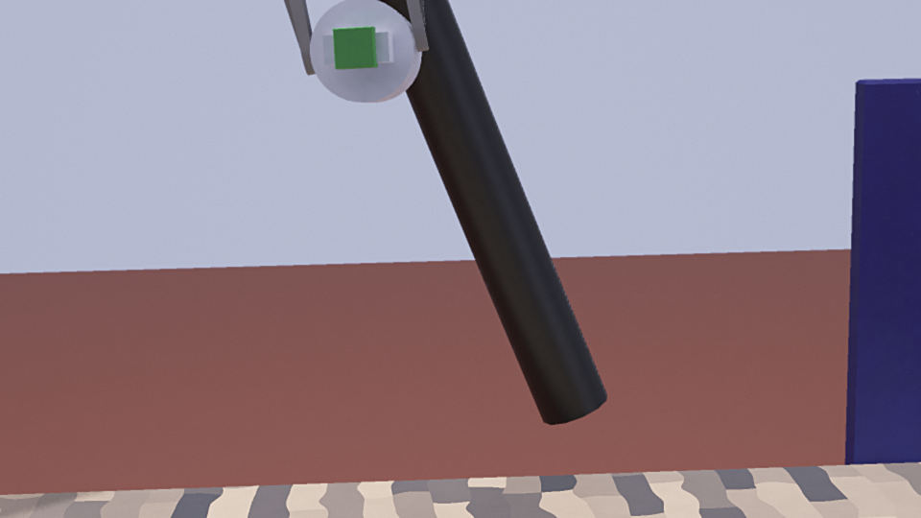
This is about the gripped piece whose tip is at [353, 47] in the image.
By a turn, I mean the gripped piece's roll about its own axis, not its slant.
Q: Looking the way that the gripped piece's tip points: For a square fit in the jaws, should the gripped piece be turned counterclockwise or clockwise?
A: clockwise

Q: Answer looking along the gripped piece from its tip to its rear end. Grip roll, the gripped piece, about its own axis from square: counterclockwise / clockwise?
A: clockwise
